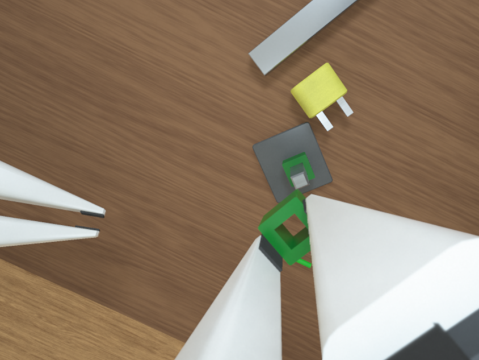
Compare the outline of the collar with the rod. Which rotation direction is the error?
Counterclockwise
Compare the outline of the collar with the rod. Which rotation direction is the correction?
Clockwise
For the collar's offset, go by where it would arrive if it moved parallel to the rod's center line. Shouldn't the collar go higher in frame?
No
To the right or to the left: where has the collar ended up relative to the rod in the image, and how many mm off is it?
To the left, 5.8 mm
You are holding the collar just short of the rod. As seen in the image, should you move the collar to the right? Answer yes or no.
Yes
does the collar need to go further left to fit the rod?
no
